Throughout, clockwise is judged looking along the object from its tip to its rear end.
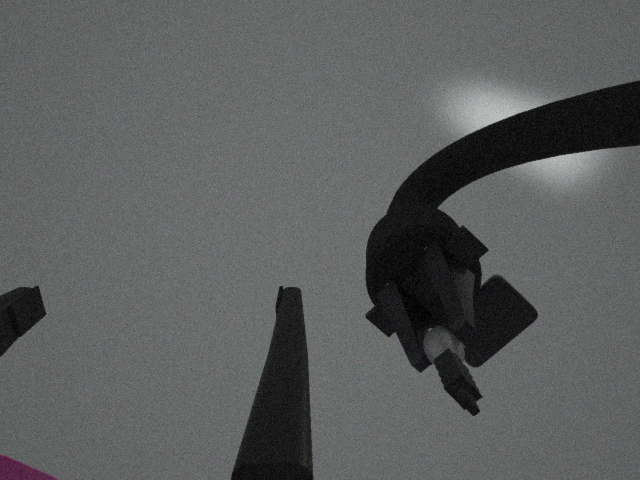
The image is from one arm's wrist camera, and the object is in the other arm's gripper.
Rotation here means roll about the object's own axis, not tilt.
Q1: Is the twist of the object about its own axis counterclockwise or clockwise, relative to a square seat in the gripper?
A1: clockwise
